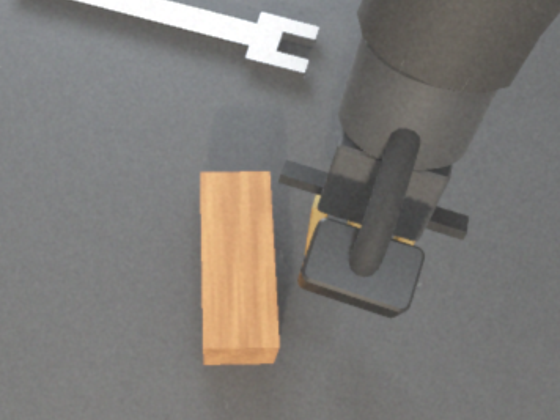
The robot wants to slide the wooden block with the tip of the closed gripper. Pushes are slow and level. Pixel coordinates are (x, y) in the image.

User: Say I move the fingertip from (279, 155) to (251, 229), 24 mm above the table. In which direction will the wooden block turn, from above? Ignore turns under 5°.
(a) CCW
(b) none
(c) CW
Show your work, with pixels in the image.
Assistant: In the image, it goes mostly down.
The center of mass is at (236, 267).
The push's line passes through the center of mass.
Pushing down, through the center of mass, slides it with almost no turn.
Answer: b
